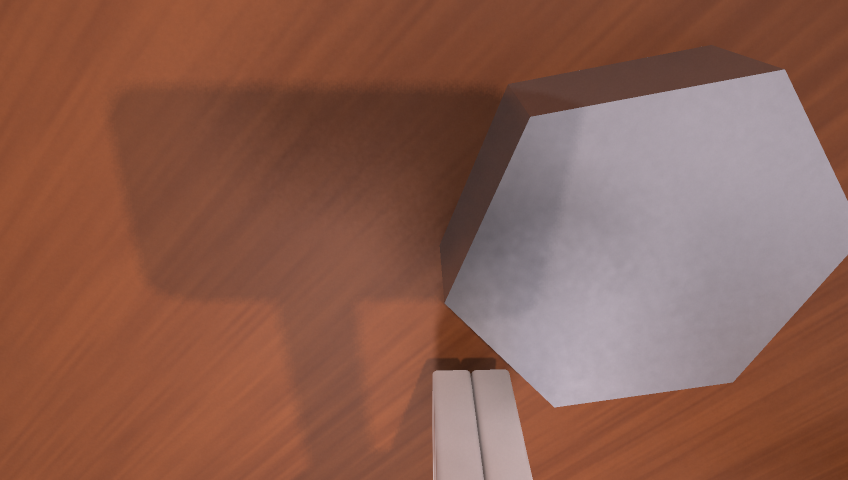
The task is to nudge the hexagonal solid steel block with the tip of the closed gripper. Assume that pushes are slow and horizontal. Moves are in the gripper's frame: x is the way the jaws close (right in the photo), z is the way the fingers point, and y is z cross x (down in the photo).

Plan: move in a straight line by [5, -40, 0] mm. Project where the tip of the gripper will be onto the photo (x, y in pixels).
[508, 242]

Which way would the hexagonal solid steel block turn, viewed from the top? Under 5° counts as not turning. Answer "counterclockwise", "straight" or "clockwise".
clockwise

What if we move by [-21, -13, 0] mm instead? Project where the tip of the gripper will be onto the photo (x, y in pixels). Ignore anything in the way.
[363, 363]
